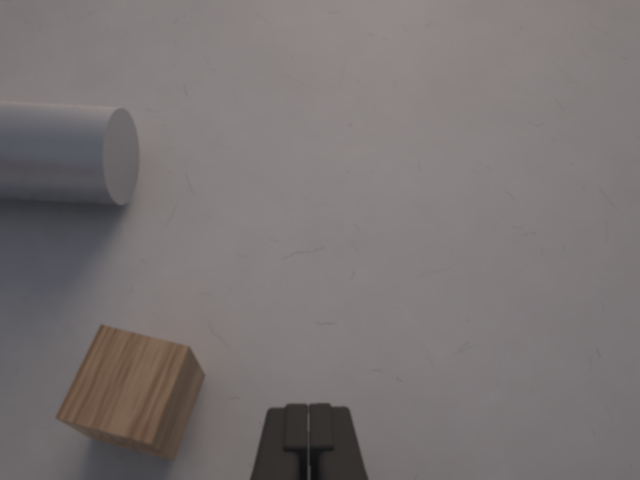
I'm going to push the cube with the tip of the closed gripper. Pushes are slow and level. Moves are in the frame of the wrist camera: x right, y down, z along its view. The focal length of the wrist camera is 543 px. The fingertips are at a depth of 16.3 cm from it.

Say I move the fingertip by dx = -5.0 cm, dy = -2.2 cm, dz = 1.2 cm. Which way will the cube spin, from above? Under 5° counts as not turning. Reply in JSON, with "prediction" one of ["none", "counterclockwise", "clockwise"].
{"prediction": "counterclockwise"}
